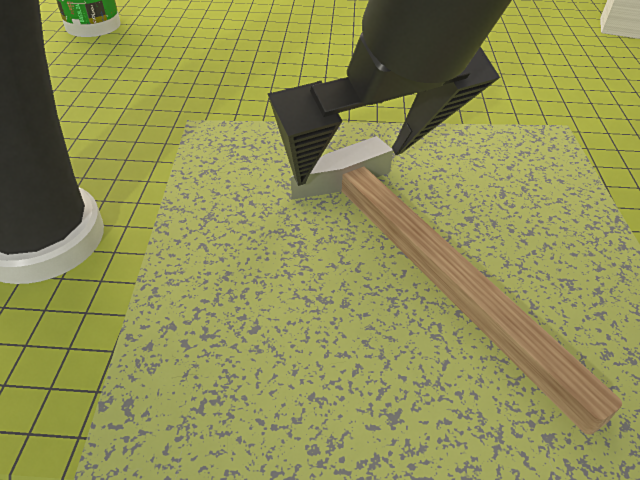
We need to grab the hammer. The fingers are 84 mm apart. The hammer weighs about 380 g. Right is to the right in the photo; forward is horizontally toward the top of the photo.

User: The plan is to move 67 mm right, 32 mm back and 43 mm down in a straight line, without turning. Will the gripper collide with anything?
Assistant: Yes.
